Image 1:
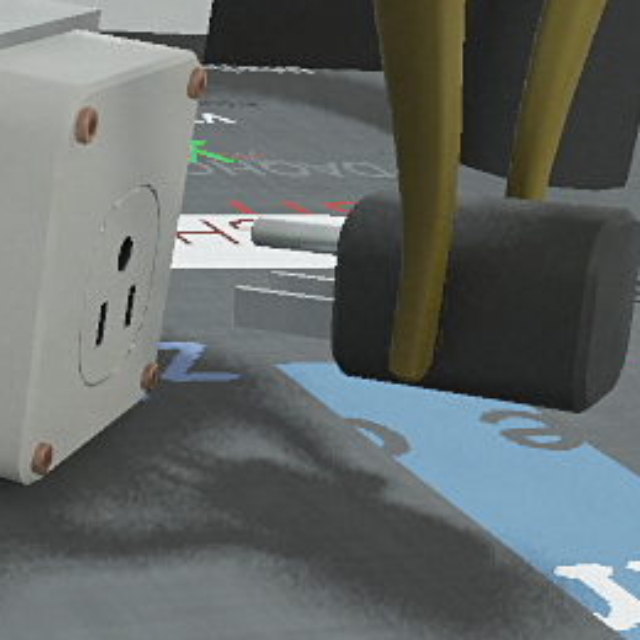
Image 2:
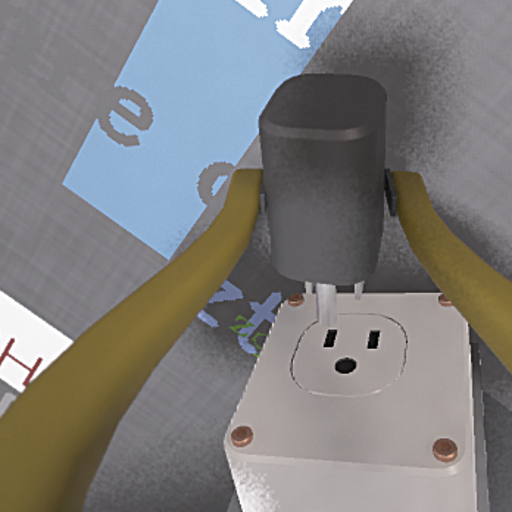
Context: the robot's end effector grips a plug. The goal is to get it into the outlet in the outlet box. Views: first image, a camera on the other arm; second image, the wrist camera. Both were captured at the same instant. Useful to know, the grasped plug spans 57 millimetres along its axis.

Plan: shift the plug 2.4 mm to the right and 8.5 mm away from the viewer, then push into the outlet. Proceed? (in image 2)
No. Swing the plug's tail end 6° to the left and 11° away from the viewer, pivoting on its tip. Then make that move, and push it straight in.

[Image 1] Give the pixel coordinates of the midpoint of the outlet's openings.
[120, 286]

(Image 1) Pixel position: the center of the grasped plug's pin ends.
[253, 267]

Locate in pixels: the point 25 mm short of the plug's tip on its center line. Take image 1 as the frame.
[399, 285]

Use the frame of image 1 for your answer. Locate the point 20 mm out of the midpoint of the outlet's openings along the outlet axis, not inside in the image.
[230, 314]

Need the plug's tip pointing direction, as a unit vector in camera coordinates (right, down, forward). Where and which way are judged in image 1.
[-0.80, -0.20, 0.56]

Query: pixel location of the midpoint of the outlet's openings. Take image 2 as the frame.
[349, 350]

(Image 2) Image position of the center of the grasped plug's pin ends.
[331, 303]

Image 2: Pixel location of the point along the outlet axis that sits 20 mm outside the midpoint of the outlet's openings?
[338, 291]

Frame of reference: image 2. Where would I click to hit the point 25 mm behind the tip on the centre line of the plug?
[328, 225]

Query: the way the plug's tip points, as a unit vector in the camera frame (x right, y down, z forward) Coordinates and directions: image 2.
[0.05, 0.85, 0.52]

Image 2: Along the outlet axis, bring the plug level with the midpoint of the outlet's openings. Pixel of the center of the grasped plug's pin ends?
[344, 373]

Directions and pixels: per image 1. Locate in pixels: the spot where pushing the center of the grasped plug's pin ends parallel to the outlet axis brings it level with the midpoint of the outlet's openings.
[127, 237]

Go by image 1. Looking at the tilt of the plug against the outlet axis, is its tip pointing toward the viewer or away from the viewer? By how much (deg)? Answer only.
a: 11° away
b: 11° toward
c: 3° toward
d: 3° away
a

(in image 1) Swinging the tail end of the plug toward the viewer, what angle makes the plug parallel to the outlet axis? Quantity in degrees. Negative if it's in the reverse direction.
-11
